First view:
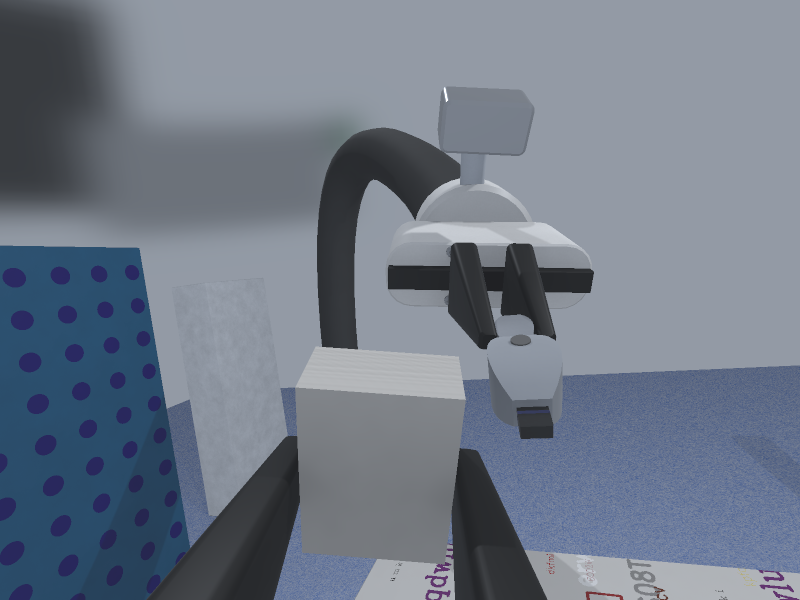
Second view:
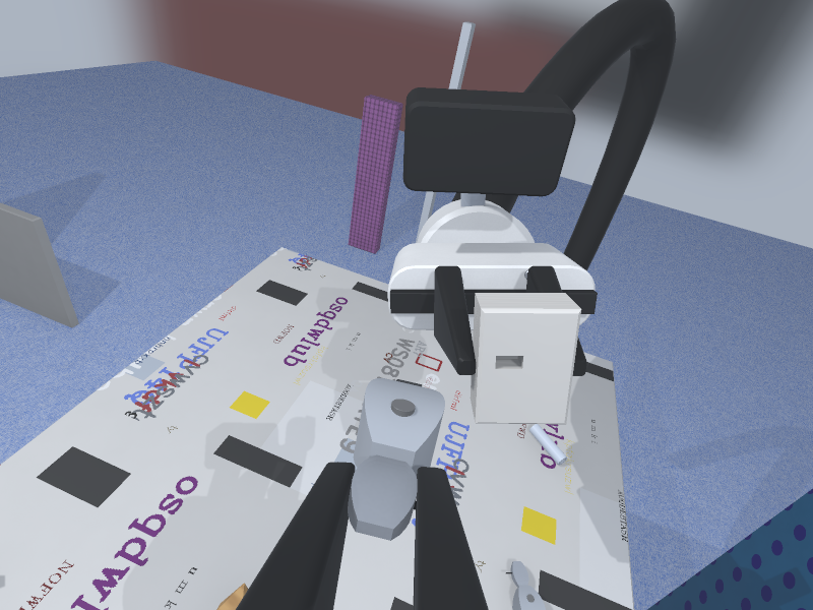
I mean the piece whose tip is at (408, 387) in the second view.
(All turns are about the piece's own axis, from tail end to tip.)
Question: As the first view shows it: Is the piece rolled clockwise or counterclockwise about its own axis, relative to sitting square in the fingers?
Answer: Counterclockwise
